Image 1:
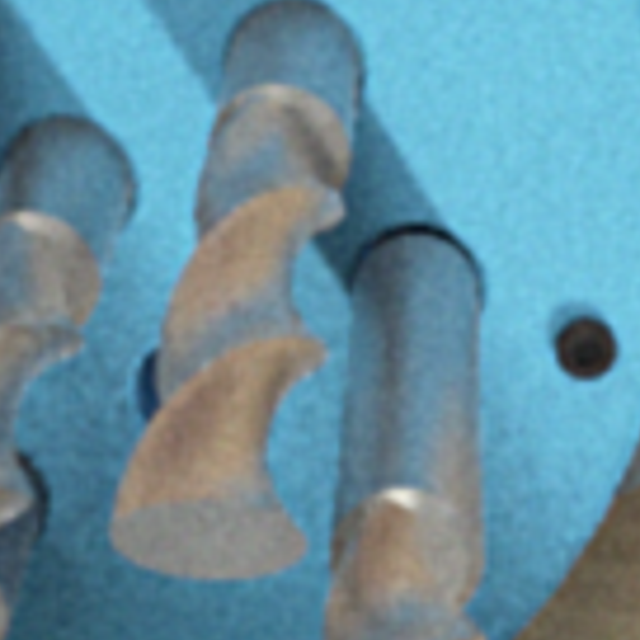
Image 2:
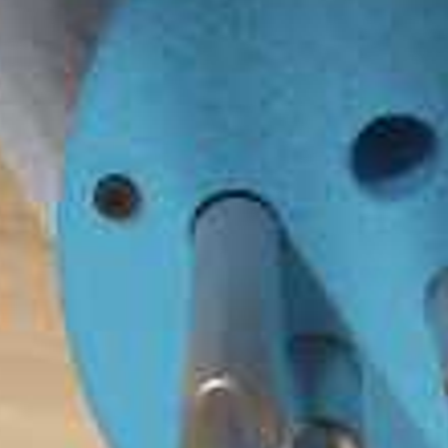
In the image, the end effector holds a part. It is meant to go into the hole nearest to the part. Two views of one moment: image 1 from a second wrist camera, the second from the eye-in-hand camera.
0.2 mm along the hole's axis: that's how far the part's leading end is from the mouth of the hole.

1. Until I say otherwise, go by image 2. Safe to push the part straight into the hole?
Yes. It's lined up and straight, so push it straight in.
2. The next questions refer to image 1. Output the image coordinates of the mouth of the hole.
[416, 288]
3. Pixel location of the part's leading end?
[416, 289]
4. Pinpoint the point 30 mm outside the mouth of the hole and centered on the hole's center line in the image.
[411, 422]
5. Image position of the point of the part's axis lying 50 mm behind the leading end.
[407, 531]
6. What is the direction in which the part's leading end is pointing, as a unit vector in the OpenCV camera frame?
[0.00, -0.46, 0.89]
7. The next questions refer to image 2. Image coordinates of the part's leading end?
[237, 235]
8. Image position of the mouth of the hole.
[237, 235]
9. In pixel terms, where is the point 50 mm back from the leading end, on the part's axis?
[231, 405]
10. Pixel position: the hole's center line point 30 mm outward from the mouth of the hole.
[234, 329]
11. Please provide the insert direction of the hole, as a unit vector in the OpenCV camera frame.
[0.00, -0.47, 0.89]
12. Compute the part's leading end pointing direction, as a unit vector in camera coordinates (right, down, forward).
[0.00, -0.47, 0.88]
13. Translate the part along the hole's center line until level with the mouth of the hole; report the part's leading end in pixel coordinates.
[237, 235]
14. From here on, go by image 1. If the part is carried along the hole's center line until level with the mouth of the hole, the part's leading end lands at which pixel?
[416, 288]
